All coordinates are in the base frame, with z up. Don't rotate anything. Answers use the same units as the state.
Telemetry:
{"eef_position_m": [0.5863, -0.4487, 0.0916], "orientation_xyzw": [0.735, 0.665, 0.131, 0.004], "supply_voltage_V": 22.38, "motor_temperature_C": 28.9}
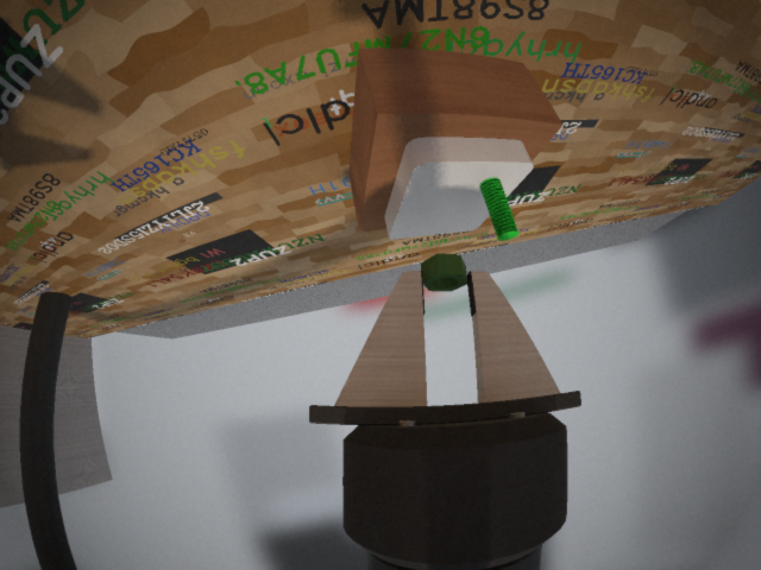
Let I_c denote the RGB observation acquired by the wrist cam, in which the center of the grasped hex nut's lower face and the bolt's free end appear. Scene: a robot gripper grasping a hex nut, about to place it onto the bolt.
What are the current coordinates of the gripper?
[0.5863, -0.4487, 0.0916]
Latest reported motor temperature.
28.9 C
